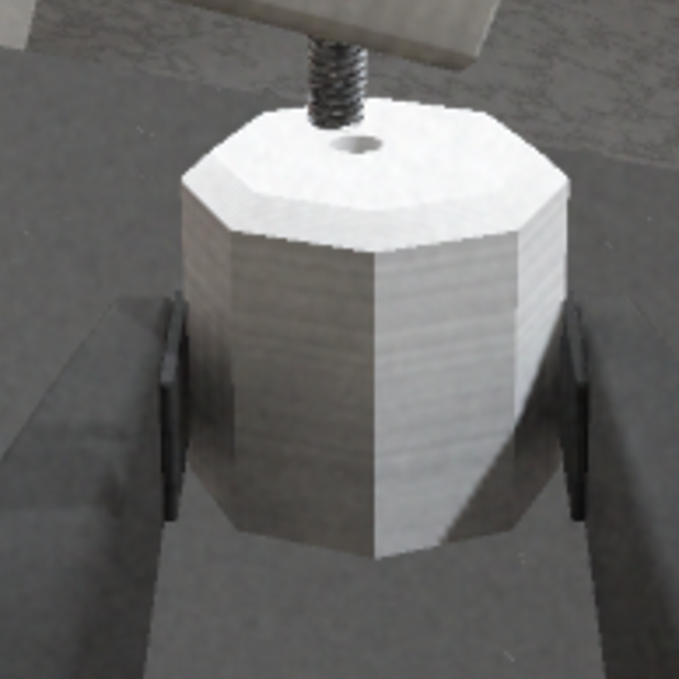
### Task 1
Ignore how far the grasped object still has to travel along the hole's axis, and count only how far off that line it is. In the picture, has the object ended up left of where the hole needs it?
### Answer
Yes
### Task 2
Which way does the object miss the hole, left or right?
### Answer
left
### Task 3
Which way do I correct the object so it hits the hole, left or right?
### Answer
right
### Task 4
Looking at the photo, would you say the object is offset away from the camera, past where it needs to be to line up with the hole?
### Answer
No
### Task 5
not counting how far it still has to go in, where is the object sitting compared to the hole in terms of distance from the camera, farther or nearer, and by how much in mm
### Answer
nearer, 28.3 mm
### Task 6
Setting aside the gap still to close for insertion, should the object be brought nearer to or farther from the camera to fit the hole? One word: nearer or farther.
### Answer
farther
